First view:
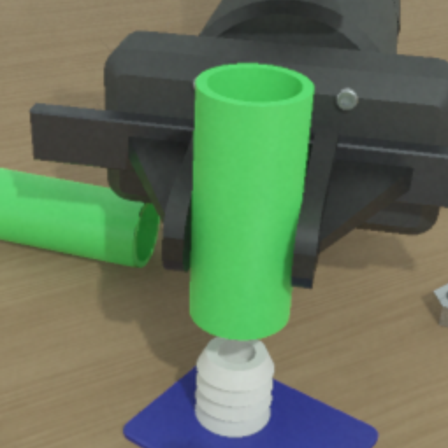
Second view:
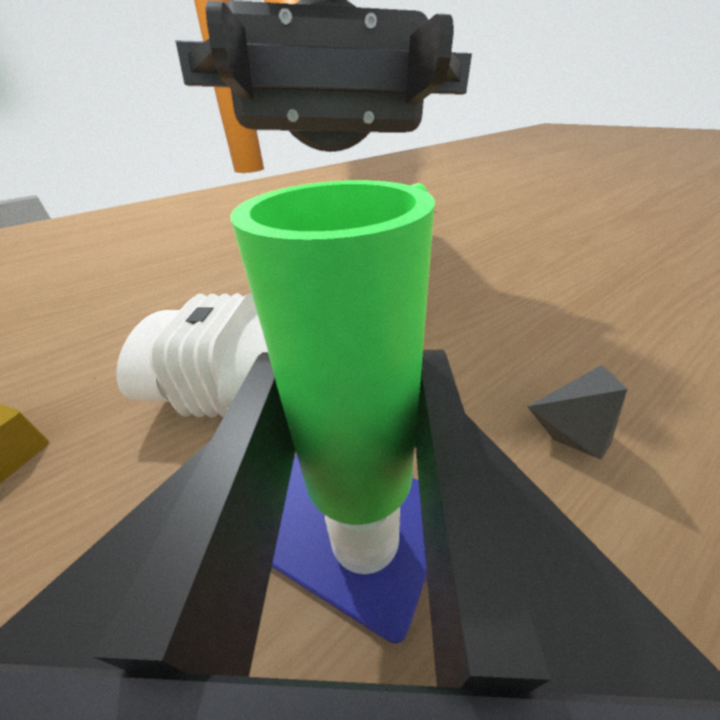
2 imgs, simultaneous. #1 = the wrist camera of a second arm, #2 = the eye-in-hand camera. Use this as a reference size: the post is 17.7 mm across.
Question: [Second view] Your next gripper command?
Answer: It's lined up and straight, so push it straight on.
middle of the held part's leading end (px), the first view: (239, 310)
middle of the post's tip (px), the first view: (236, 351)
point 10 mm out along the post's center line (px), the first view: (238, 315)
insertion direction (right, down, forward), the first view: [-0.03, 0.84, 0.54]
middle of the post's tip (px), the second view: (361, 500)
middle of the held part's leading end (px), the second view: (358, 472)
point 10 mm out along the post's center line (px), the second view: (359, 475)
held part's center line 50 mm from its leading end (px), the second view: (334, 223)
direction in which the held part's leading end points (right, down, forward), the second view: [0.05, 0.77, 0.63]
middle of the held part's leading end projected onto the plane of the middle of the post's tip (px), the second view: (361, 500)
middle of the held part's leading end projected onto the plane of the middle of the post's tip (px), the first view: (236, 351)
